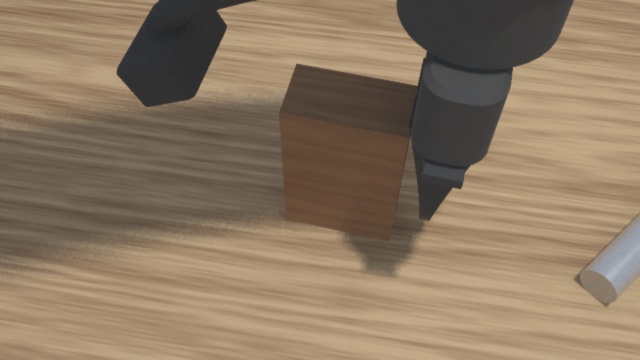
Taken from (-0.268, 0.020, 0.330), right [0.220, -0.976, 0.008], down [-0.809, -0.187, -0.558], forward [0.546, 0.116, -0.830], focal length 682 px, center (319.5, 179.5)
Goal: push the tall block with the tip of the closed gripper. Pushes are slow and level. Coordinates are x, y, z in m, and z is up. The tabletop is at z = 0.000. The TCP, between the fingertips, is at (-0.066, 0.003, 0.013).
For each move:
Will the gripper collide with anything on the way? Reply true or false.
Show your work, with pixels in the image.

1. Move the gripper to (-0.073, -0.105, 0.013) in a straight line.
Path of the gripper's tip: (425, 211) to (630, 261)
Height above the table: 0.013 m to 0.013 m
After 0.051 m, the body of the gripper hits the tall block at (296, 63).
Answer: true
